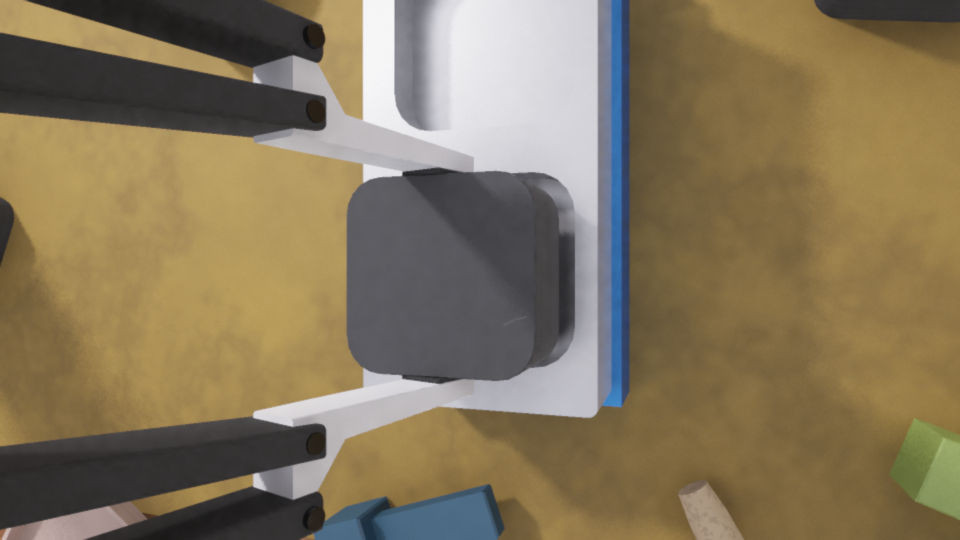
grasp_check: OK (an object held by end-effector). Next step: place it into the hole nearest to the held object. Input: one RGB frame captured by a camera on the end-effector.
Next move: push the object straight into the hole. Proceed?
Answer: Yes. It's lined up and straight, so slide it straight in.
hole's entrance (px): x=480, y=269
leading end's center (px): x=473, y=274
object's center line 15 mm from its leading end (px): x=455, y=275
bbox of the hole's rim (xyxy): [394, 169, 575, 370]
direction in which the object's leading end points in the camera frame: [0.32, 0.00, 0.95]
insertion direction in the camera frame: [0.32, 0.00, 0.95]
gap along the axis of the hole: 2.5 mm
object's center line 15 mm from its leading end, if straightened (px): x=455, y=274
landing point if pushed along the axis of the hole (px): x=475, y=274
